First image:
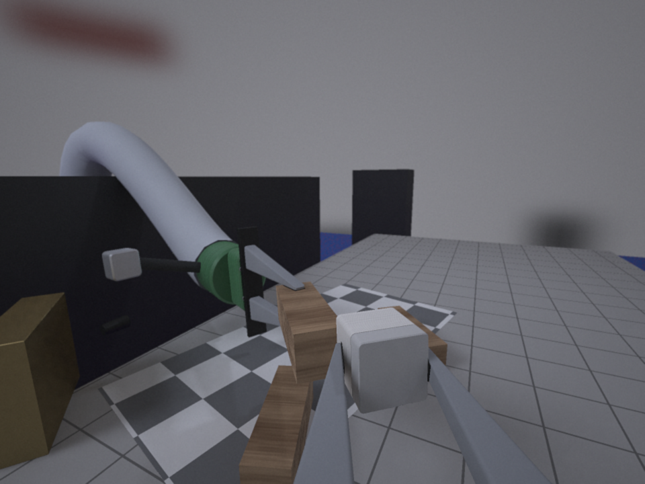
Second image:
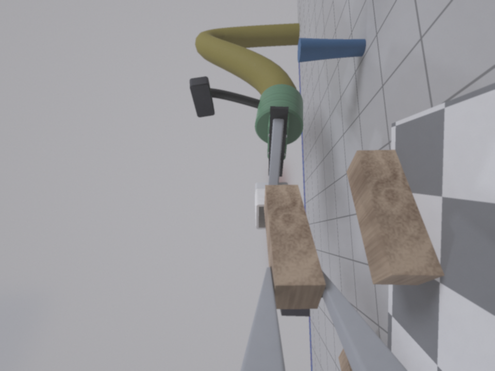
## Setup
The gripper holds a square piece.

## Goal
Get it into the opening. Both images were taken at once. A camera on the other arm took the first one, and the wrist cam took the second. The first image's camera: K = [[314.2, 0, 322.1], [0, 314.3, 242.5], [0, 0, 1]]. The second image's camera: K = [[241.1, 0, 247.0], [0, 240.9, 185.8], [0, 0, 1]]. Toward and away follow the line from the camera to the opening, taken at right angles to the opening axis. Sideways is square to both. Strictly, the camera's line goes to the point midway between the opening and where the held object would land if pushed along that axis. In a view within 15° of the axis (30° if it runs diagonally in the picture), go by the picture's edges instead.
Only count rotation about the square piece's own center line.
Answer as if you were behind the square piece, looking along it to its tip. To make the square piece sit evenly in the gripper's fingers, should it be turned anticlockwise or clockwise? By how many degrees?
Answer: 0°
